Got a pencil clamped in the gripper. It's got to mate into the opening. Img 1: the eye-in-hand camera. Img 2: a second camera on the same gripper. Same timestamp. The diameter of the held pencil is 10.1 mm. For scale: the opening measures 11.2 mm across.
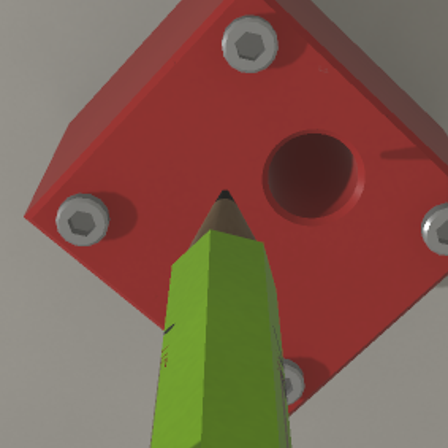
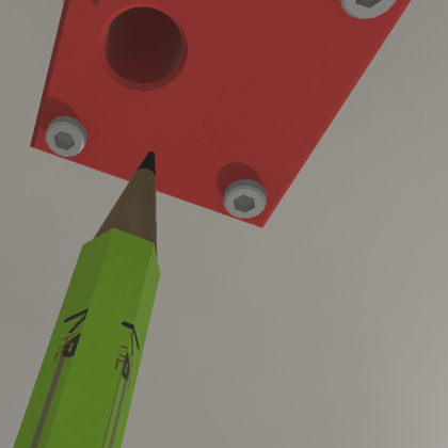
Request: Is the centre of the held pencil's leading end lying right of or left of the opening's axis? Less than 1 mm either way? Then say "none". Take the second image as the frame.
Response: right
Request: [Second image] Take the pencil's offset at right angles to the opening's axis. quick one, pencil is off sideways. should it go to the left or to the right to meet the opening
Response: to the left
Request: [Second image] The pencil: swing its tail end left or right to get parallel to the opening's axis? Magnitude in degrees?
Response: 0 deg
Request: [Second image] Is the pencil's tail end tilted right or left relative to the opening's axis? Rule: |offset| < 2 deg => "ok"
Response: ok
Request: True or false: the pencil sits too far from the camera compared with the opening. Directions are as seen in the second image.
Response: True
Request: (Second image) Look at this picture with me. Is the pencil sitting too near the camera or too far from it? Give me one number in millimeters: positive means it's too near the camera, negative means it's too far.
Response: -9.4 mm
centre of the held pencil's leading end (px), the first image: (225, 193)
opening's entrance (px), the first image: (313, 178)
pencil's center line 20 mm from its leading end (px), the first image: (224, 268)
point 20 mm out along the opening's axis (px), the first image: (329, 244)
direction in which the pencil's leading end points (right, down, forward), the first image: [0.01, -0.37, 0.93]
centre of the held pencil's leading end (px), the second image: (151, 154)
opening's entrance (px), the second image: (141, 49)
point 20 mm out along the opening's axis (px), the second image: (113, 128)
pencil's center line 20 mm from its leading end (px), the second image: (124, 248)
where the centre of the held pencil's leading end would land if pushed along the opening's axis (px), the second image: (161, 117)
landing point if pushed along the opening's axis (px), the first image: (225, 165)
